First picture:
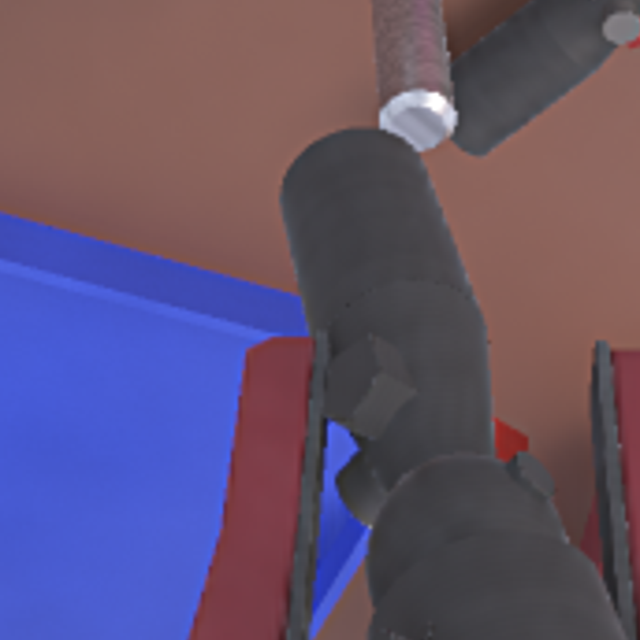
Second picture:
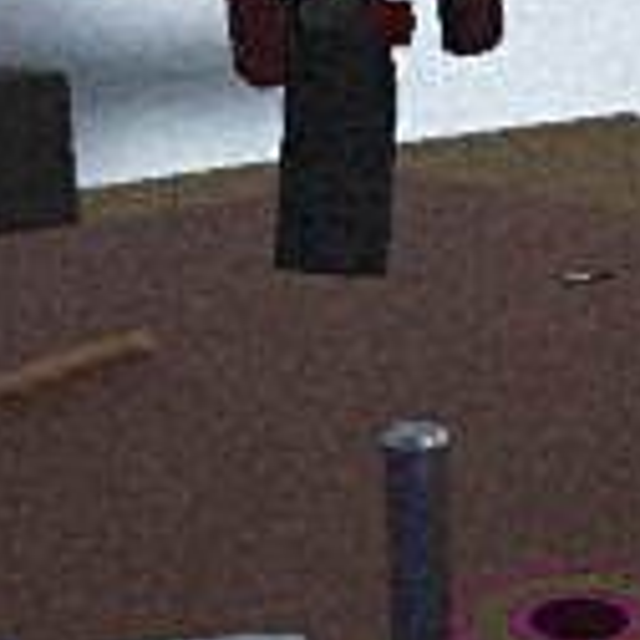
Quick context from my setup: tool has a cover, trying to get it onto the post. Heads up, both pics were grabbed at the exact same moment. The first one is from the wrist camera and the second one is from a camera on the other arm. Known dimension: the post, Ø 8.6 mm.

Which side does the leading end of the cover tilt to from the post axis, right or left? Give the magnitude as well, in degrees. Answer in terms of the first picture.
left, 9 deg
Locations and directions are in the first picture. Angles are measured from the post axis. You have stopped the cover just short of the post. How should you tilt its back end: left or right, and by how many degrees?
Left, 9°
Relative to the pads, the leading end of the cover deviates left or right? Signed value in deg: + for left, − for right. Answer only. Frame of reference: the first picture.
+13
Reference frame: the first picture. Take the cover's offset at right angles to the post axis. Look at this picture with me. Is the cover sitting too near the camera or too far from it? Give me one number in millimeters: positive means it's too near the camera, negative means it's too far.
+9.3 mm
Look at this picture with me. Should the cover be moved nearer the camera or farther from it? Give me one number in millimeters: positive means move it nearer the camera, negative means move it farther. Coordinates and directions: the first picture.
-9.3 mm
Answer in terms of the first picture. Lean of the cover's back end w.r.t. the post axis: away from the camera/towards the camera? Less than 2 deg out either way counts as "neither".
towards
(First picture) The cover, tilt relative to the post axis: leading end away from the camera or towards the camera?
away
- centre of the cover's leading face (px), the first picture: (354, 190)
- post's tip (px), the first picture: (417, 128)
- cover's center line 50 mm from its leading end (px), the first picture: (481, 607)
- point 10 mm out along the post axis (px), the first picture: (423, 190)
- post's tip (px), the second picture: (415, 429)
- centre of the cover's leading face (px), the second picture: (330, 271)
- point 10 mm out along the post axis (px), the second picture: (412, 353)
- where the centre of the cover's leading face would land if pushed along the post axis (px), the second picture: (337, 416)
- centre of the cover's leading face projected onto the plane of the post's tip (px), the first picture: (349, 65)
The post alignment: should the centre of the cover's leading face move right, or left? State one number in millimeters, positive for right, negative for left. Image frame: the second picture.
+10.0
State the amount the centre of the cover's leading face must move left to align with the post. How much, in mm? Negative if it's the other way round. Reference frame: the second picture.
-10.0
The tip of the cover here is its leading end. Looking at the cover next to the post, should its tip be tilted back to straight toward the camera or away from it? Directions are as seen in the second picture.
Its tip should be tilted back away from the camera.
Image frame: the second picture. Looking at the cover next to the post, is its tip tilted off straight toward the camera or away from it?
Its tip is tilted off toward the camera.
